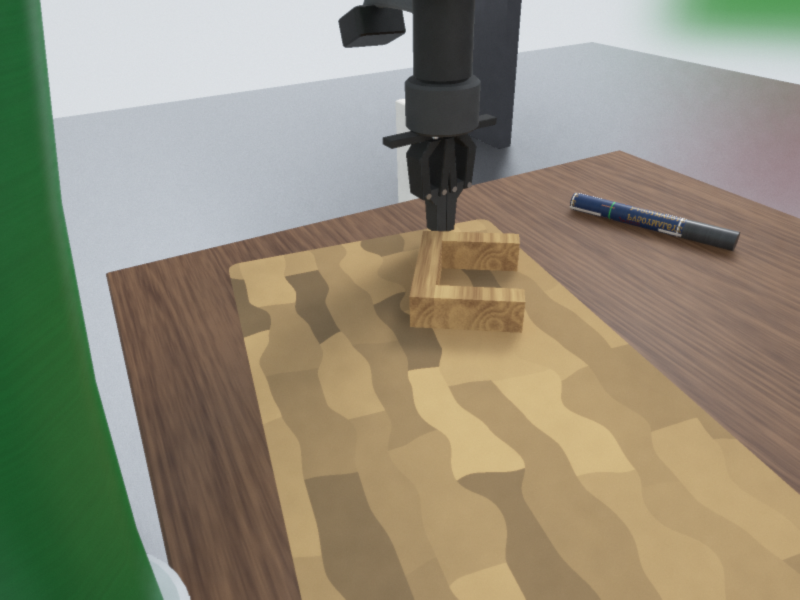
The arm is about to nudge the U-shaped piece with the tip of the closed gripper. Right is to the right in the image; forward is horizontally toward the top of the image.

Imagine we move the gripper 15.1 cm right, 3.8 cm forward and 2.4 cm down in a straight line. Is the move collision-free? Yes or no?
No
